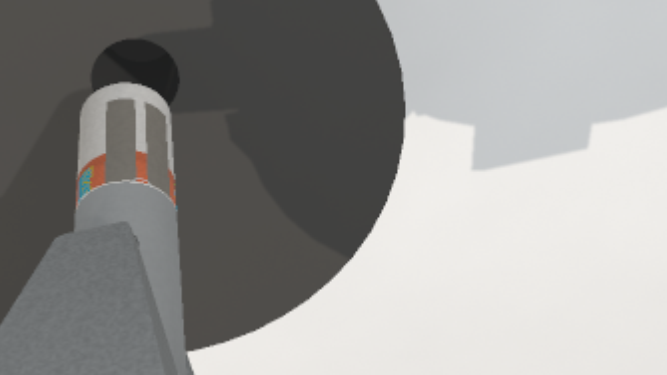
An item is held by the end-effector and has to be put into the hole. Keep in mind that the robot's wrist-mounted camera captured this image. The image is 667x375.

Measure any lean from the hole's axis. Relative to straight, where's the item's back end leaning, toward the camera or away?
It's leaning away from the camera.

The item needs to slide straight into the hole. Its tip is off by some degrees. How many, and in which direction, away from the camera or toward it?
11.1 degrees, toward the camera.

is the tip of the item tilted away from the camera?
no

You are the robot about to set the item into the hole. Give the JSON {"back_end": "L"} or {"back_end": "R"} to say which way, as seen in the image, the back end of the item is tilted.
{"back_end": "R"}

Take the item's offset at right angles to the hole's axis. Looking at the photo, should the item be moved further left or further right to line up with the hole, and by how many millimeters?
Further right, 0.9 mm

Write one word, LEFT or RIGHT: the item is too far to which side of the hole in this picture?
LEFT

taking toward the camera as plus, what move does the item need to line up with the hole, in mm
+1.7 mm

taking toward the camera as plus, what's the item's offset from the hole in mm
-1.7 mm

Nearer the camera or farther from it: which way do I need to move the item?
Nearer the camera.
